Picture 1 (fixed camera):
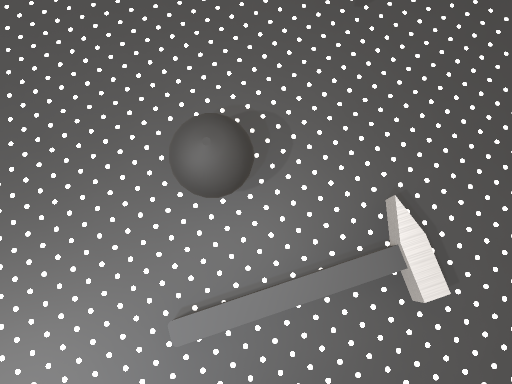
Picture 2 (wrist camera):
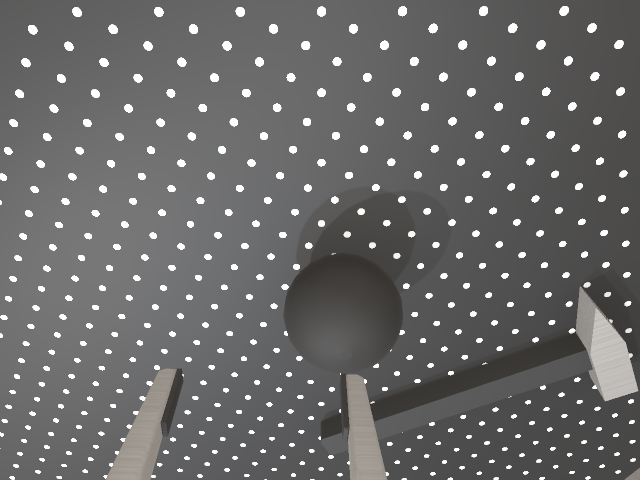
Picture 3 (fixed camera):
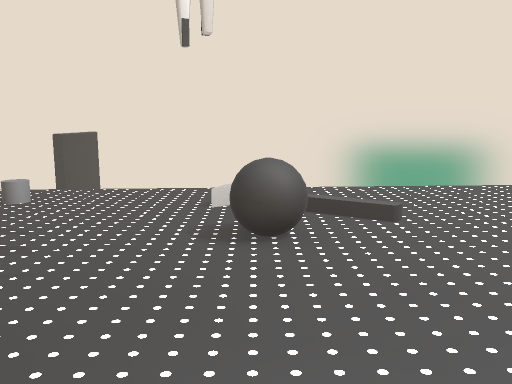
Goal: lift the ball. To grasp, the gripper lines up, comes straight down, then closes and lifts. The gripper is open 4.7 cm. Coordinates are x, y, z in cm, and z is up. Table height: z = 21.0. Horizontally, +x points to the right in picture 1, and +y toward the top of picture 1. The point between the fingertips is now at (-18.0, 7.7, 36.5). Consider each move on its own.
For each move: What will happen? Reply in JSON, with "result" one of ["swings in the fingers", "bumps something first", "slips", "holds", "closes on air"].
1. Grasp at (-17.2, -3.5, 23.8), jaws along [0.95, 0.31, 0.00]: {"result": "bumps something first"}
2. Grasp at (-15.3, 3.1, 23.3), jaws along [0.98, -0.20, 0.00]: {"result": "slips"}
